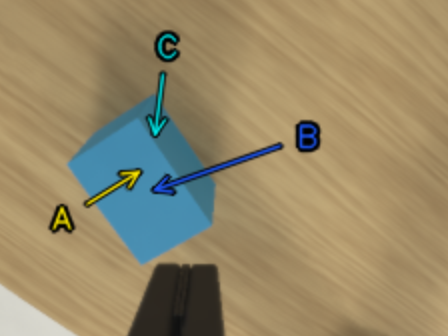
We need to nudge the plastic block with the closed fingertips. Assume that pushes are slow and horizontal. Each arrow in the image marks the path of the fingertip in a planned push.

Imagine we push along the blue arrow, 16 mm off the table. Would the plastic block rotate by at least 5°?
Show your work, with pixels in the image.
The push goes from (280, 146) to (155, 189).
In the image, it goes mostly left.
The center of mass is at (147, 175). Projected to the push's height, it's at (151, 166).
The push's line passes below the center of mass.
Pushing left, below the center of mass, turns it clockwise.
Answer: Yes
